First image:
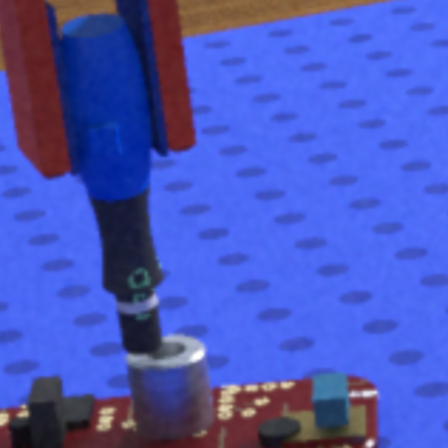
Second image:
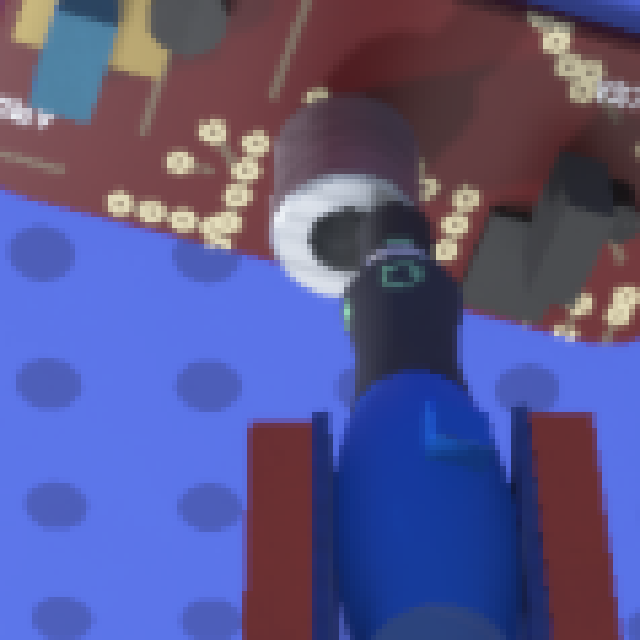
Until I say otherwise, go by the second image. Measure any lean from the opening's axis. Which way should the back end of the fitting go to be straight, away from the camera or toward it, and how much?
Away from the camera, 5 degrees.
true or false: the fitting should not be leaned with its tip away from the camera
true
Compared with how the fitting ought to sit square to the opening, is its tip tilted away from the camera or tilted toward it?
Away from the camera
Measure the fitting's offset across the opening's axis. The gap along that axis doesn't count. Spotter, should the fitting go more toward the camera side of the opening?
No
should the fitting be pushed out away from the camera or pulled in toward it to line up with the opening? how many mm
pushed out away from the camera, 2.0 mm
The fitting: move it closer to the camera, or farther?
Farther
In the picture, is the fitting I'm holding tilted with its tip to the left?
Yes
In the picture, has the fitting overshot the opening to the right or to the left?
It has overshot to the right.
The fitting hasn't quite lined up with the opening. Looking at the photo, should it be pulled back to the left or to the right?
It should be pulled back to the left.
